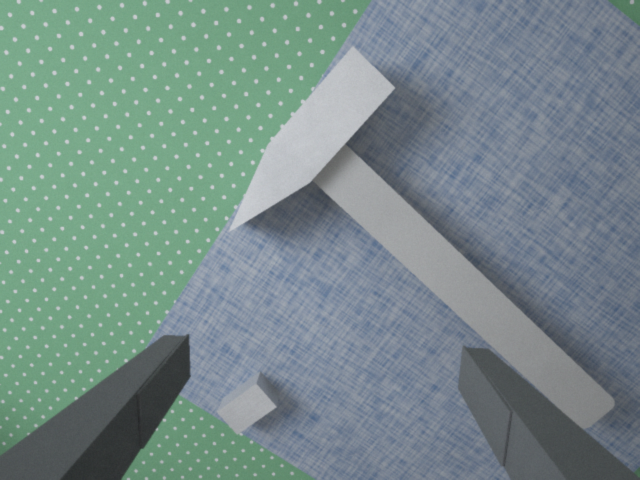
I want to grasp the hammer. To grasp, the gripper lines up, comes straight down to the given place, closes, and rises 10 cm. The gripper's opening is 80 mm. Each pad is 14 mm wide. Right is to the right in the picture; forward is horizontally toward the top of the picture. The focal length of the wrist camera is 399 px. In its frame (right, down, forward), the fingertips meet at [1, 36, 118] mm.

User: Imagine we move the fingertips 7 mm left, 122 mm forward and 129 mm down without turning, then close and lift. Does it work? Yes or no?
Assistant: No

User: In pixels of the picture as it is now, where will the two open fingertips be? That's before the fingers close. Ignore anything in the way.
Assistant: [244, 42] and [387, 45]

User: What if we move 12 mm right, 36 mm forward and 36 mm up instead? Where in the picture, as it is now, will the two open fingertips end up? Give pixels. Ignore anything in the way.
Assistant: [175, 273] and [595, 289]

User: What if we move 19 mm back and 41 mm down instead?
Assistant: [227, 351] and [424, 359]

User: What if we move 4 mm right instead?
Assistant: [202, 355] and [472, 367]

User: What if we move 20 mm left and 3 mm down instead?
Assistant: [130, 350] and [391, 361]

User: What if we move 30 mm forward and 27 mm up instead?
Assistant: [139, 285] and [508, 299]

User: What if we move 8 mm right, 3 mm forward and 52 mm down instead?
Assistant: [251, 289] and [440, 297]

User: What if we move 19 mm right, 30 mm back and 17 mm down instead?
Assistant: [266, 410] and [494, 421]
